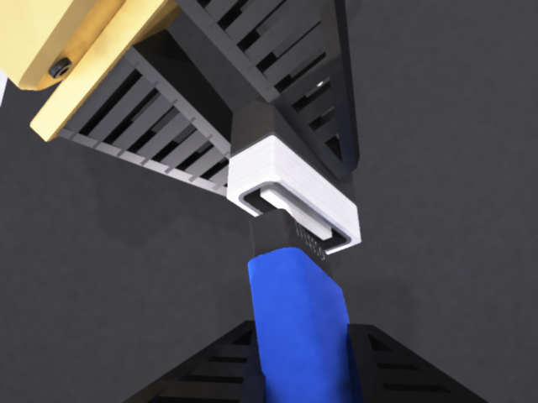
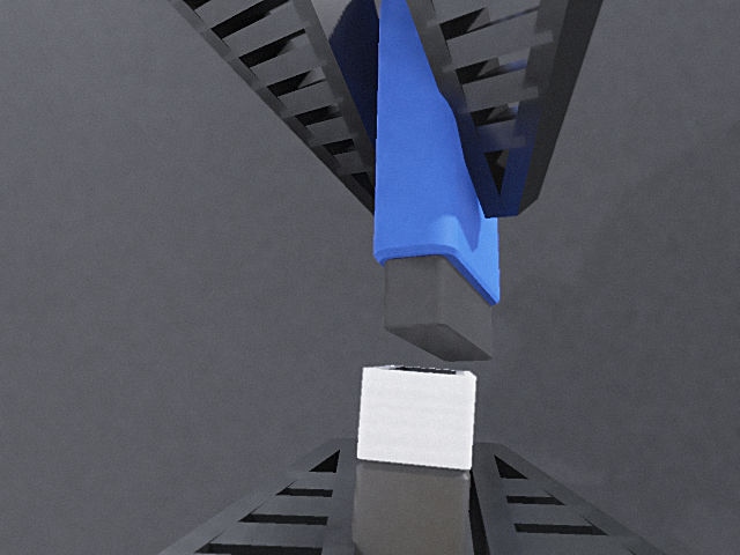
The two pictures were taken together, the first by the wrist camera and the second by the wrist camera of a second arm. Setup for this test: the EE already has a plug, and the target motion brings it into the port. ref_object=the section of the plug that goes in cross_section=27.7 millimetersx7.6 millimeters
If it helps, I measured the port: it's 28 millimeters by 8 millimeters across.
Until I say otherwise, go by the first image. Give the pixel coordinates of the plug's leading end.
[292, 238]
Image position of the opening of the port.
[298, 220]
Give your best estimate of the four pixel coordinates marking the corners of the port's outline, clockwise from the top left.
[239, 197], [271, 181], [349, 241], [320, 251]
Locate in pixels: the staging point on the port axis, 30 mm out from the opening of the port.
[304, 366]
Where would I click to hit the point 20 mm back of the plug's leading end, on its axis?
[310, 333]
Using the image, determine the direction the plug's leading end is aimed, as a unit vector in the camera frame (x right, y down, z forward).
[-0.14, -0.85, 0.51]
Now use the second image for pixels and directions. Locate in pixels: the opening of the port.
[425, 370]
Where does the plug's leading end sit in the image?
[444, 346]
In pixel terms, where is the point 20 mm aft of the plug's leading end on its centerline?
[443, 206]
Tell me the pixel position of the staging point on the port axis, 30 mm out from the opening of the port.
[439, 150]
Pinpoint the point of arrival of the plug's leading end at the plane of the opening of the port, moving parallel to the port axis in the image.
[443, 371]
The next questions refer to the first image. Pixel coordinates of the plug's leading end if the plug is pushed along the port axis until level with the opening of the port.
[291, 225]
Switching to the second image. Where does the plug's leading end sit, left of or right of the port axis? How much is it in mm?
2.3 mm right
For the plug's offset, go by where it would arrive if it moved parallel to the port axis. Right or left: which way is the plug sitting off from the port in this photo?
right
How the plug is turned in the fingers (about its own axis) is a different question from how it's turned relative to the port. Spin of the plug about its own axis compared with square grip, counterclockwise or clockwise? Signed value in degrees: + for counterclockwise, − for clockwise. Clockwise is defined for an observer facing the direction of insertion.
22
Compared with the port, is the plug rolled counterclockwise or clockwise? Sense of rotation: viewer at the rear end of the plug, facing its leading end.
clockwise
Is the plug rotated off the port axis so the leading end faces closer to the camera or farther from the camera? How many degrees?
9° closer
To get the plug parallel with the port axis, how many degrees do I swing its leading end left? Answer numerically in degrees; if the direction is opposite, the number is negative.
4
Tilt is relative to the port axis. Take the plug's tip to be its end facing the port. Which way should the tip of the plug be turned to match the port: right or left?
Left
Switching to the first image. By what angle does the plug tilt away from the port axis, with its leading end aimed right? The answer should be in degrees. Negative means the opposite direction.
-8
